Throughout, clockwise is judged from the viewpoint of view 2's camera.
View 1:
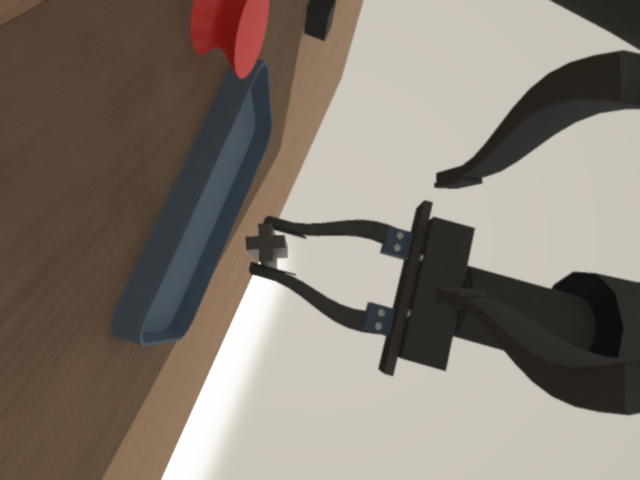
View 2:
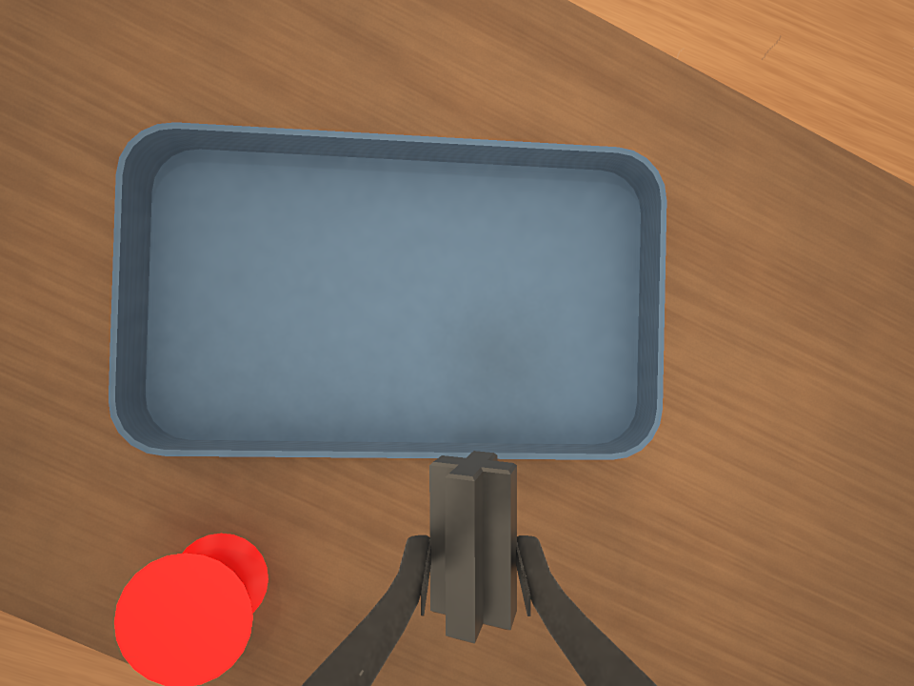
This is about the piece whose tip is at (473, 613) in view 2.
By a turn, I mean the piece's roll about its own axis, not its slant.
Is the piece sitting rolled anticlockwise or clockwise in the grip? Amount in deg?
clockwise, 19 deg
